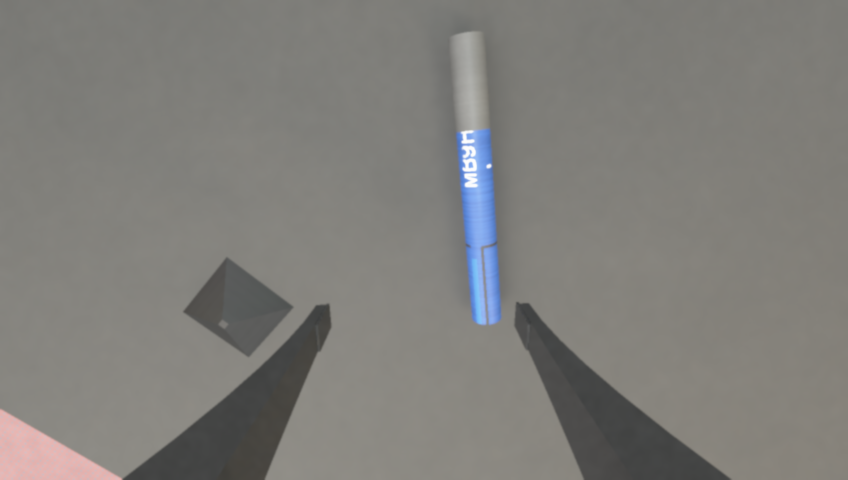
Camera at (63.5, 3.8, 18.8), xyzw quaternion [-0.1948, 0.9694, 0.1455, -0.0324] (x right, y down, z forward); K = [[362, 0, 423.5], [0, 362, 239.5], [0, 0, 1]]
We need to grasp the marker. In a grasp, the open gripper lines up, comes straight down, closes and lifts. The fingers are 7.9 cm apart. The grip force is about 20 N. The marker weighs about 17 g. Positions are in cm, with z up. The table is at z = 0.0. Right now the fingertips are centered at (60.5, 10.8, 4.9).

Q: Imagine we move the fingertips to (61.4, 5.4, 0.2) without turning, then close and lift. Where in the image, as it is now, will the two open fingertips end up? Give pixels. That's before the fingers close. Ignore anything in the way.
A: (369, 176) and (525, 175)

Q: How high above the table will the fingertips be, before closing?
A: 0.2 cm

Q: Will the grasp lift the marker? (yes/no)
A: yes
